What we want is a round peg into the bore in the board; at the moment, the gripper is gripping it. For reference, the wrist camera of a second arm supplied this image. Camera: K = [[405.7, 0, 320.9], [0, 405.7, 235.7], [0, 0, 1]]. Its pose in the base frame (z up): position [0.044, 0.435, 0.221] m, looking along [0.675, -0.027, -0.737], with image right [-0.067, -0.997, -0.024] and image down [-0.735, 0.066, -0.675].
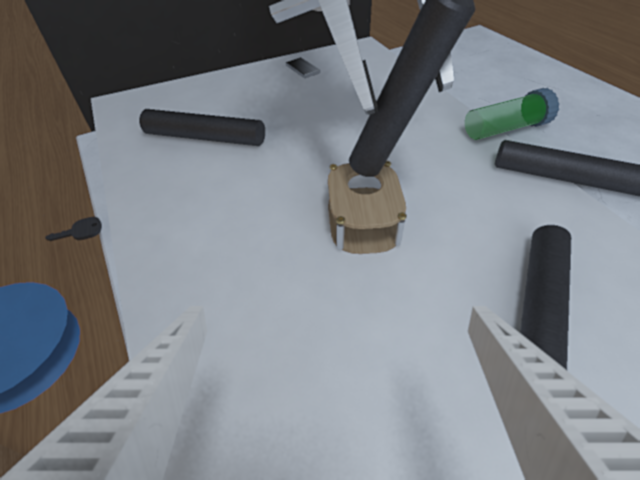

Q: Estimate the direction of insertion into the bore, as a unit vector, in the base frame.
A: [0.00, 0.00, -1.00]
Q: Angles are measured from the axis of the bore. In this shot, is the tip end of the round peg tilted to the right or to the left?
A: It's tilted to the left.
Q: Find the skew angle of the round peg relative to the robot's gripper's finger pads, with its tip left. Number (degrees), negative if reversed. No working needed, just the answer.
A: +35
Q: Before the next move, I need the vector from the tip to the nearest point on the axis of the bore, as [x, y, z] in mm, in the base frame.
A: [0.0, -1.5, 0.0]
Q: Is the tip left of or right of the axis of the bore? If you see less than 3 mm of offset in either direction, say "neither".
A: neither
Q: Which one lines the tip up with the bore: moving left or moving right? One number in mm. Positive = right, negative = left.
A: +1.5
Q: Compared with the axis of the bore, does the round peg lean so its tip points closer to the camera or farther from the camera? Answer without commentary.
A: farther
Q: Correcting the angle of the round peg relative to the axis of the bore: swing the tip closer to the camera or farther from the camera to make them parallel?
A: closer
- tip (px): [363, 166]
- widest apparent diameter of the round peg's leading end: 28 px
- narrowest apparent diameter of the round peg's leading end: 18 px
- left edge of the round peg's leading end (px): [350, 162]
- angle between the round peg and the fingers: 65 degrees
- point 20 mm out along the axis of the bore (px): [366, 159]
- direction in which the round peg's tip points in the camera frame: [-0.29, 0.56, 0.78]
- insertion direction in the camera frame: [0.02, 0.68, 0.74]
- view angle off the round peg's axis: 50 degrees
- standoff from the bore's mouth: 14.3 mm
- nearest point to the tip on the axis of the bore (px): [365, 166]
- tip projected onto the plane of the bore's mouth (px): [362, 182]
